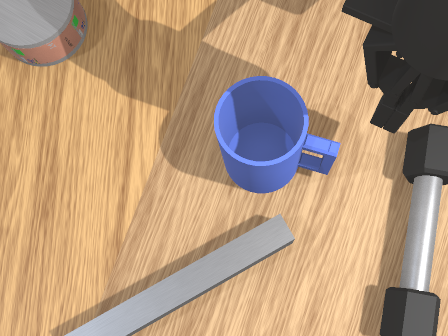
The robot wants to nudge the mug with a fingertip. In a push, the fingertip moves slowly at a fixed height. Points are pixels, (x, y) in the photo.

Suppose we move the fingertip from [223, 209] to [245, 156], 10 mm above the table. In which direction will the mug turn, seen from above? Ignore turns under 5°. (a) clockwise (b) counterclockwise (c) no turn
a
